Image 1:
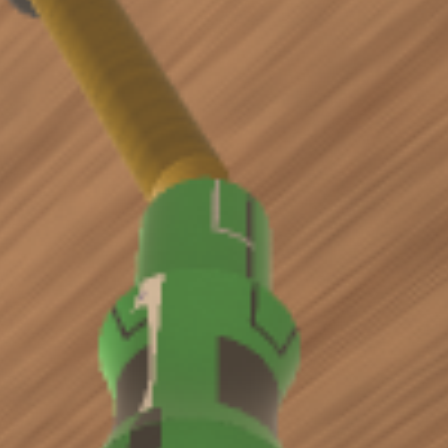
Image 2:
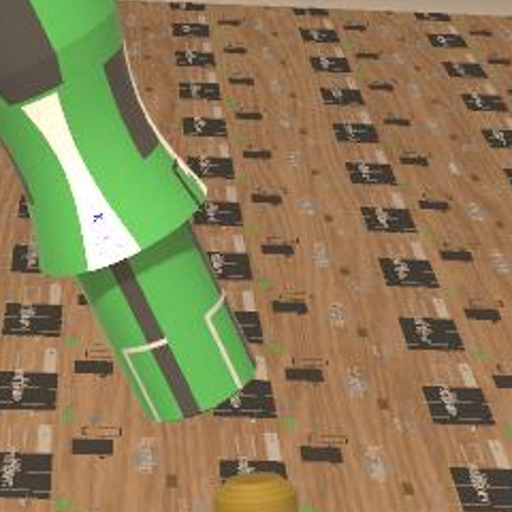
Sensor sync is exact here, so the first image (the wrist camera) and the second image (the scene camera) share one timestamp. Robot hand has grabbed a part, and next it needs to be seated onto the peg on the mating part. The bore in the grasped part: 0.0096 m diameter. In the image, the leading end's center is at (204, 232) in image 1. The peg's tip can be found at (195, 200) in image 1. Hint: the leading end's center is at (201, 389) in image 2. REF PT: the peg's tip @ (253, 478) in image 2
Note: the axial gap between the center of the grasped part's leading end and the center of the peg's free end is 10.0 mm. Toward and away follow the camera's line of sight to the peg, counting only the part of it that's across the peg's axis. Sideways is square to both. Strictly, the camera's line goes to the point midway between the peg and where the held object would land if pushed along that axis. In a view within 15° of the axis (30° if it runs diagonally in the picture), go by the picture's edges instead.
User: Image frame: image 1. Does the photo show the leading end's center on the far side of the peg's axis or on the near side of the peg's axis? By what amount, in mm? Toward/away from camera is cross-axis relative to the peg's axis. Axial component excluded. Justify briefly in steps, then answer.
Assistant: Image 1: leading end at (204, 232), peg at (195, 200)
Image 2: leading end at (201, 389), peg at (253, 478)
Let g be the gap along the axis, d the offset away from image 1's camera, and s the offset to the right in image 1
s ≈ -0.9 mm
In image 1 it looks 3.2 mm out along the axis: 0.67 g + 0.74 d = 3.2
In image 2 it looks 9.8 mm out along the axis: 0.98 g - 0.07 d + 0.21 s = 9.8
Solving: g = 9.9 mm, d = -4.6 mm
Final answer: 4.6 mm to the near side

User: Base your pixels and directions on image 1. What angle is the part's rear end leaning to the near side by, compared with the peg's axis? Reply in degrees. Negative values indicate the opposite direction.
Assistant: 14

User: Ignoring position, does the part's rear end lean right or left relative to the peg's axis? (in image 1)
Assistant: left

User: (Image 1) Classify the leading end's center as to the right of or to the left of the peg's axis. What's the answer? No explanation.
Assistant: left

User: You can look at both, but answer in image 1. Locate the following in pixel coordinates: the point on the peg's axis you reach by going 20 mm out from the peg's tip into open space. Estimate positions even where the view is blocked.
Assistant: (267, 316)

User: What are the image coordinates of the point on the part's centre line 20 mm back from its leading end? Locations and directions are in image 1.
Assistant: (198, 354)

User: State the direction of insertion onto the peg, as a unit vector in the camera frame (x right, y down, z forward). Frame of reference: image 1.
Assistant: [-0.30, -0.72, 0.62]

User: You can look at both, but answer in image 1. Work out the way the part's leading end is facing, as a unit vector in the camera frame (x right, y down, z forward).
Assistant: [0.09, -0.72, 0.69]

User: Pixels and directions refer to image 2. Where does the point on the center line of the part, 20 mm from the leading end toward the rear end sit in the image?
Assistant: (121, 225)

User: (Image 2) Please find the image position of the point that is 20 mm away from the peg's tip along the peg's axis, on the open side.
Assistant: (237, 291)

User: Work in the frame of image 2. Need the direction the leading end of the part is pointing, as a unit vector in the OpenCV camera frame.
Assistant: [0.41, 0.80, 0.43]

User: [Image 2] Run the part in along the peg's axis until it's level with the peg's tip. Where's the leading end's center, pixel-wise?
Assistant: (209, 480)

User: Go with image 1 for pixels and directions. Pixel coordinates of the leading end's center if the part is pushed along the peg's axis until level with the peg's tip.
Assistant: (170, 176)

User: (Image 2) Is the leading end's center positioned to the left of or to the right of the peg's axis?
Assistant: left

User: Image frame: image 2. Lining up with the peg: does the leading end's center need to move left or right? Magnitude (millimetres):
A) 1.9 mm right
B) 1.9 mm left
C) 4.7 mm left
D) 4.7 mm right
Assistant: D

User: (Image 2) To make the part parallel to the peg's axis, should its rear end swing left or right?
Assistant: right
